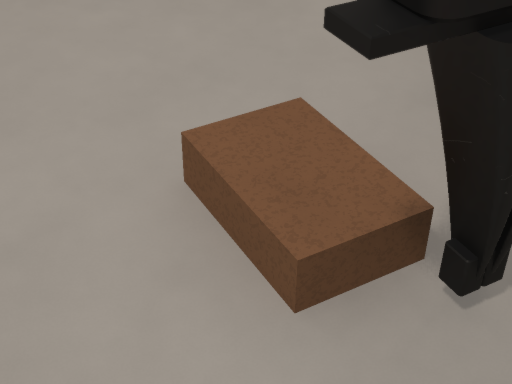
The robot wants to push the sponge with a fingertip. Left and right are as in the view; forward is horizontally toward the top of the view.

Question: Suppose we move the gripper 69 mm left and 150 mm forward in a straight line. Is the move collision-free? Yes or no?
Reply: No
